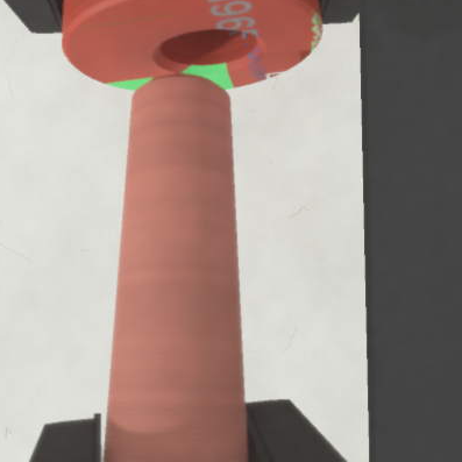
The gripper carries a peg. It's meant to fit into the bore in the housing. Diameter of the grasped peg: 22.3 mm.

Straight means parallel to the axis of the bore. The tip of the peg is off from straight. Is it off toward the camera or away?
away
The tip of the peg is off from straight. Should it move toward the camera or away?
toward
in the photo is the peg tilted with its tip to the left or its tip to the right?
right
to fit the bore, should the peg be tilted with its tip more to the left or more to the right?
left
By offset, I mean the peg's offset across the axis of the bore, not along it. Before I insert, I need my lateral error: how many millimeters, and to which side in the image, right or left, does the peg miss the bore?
7.2 mm, left
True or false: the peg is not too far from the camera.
True
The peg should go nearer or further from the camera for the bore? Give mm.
Further, 4.2 mm.
